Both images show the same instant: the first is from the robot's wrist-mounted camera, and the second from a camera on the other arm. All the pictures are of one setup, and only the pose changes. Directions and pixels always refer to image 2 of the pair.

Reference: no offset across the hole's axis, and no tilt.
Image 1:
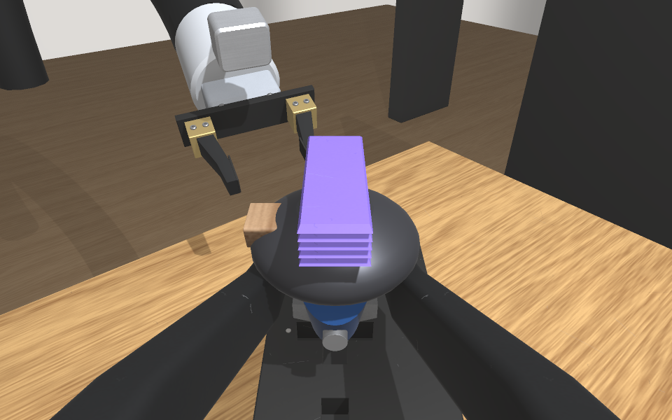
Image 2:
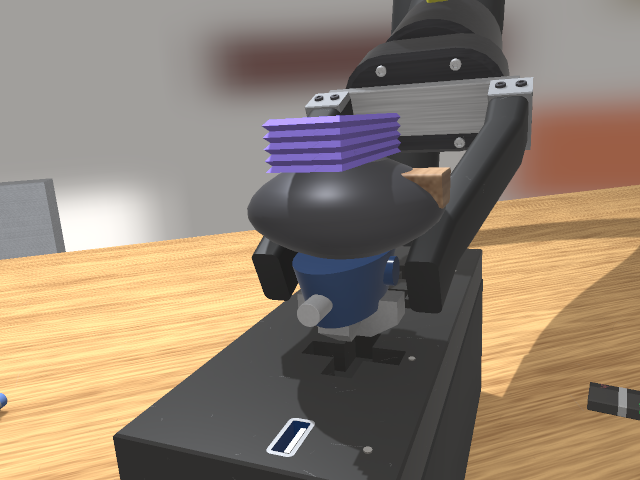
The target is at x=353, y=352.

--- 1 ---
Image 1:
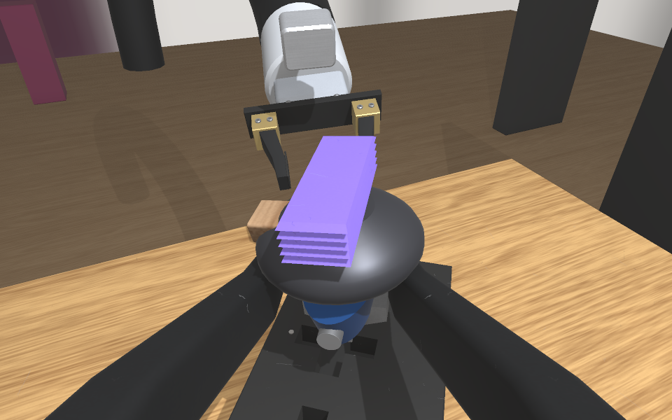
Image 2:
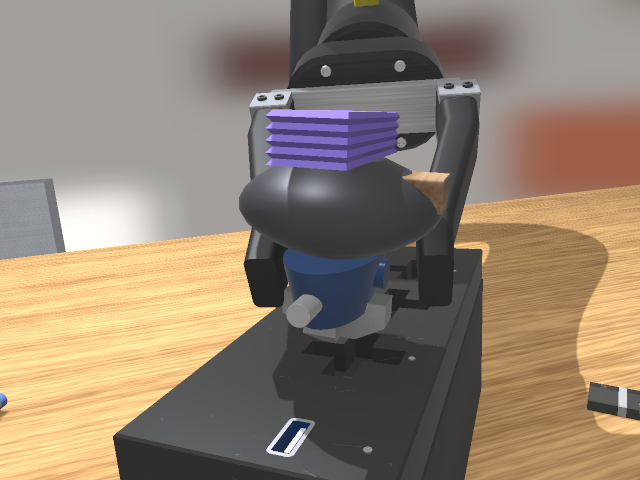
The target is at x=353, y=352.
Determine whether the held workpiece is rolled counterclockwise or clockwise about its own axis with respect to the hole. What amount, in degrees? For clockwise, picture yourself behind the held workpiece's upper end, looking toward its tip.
counterclockwise, 3 degrees
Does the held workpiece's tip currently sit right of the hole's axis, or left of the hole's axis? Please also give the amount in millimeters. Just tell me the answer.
left, 5.0 mm
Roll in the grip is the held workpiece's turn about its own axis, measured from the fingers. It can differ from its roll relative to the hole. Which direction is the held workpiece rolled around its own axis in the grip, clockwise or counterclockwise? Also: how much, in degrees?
clockwise, 11 degrees
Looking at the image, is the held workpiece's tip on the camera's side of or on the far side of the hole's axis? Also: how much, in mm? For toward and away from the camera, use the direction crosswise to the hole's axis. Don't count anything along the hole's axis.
camera's side, 3.2 mm
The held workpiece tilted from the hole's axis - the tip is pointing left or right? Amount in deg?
left, 5 degrees
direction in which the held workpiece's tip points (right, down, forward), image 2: [-0.03, 0.97, 0.26]
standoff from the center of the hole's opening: 8.2 mm

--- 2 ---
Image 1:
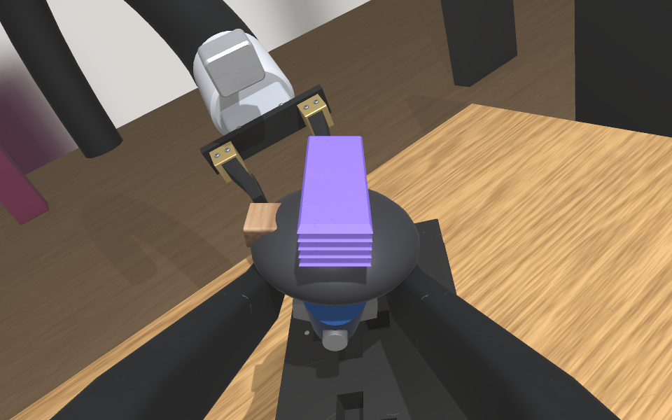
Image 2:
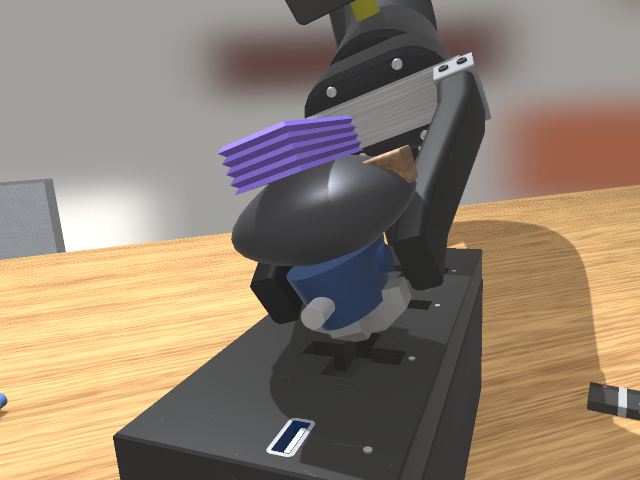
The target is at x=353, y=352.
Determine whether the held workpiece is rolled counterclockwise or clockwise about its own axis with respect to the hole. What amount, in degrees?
counterclockwise, 3 degrees
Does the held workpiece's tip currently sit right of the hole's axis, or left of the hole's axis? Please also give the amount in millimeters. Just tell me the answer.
right, 4.7 mm
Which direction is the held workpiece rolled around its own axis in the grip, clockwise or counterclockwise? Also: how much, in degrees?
0 degrees
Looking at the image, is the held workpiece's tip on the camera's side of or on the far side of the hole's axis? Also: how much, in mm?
0.0 mm
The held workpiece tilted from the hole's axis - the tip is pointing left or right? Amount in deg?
right, 17 degrees
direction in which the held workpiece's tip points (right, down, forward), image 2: [0.34, 0.93, 0.14]
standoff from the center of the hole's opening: 6.9 mm

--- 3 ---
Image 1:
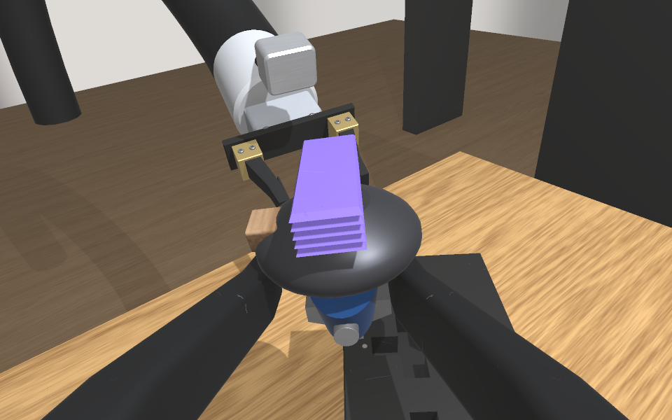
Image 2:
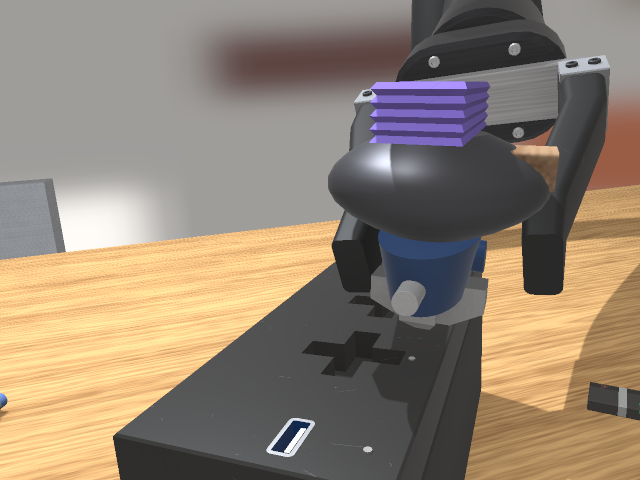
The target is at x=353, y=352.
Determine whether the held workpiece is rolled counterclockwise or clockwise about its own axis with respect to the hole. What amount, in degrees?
0 degrees
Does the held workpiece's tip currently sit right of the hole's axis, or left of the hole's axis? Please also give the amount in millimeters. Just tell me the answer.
right, 22.2 mm
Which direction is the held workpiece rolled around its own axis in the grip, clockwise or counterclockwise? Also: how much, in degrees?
0 degrees
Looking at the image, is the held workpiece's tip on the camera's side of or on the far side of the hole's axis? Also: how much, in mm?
camera's side, 7.1 mm
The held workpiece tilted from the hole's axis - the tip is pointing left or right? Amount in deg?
left, 3 degrees
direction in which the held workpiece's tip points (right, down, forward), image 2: [0.00, 0.95, 0.30]
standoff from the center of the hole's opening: 13.8 mm

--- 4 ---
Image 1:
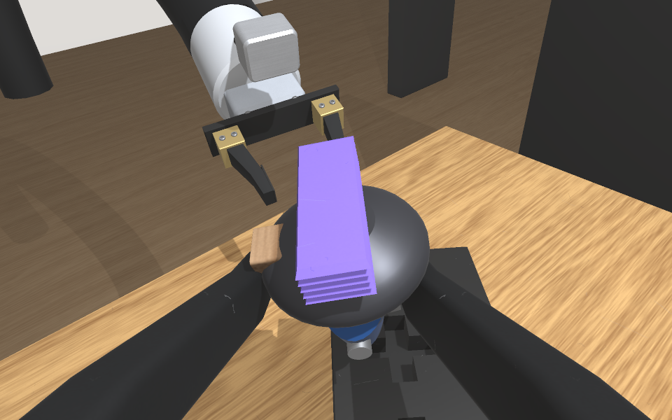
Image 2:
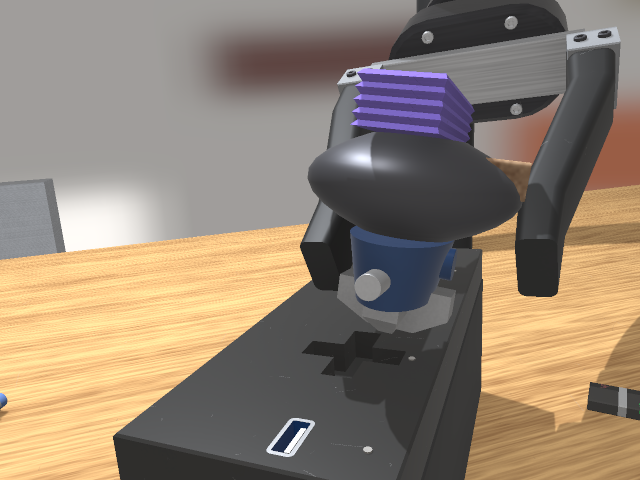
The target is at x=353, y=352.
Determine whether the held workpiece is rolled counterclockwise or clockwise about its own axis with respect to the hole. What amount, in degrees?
0 degrees
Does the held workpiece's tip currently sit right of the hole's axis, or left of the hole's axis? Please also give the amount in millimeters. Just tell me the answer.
right, 11.5 mm
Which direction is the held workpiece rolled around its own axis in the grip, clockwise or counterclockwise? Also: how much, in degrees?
counterclockwise, 3 degrees
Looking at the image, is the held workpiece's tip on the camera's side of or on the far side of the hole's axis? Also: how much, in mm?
camera's side, 10.8 mm
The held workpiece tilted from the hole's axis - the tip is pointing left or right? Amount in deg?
left, 10 degrees
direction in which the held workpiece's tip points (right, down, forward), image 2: [-0.12, 0.98, 0.18]
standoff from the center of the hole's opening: 13.2 mm
